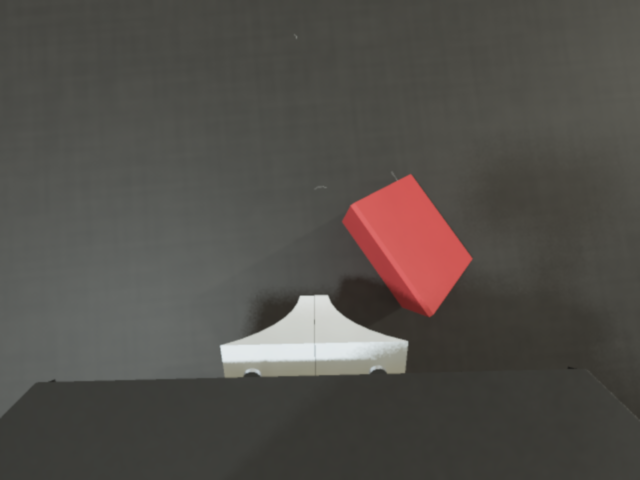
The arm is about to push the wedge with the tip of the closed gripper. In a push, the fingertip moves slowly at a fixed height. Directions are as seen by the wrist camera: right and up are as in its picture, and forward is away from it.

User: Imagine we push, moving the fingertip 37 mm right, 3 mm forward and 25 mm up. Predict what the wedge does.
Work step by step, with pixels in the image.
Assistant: The push goes from (314, 310) to (401, 250).
In the image, it goes mostly right.
The center of mass is at (403, 244). Projected to the push's height, it's at (414, 240).
The push's line passes through the center of mass.
Pushing right, through the center of mass, slides it with almost no turn.
Answer: It slides along with almost no turn.
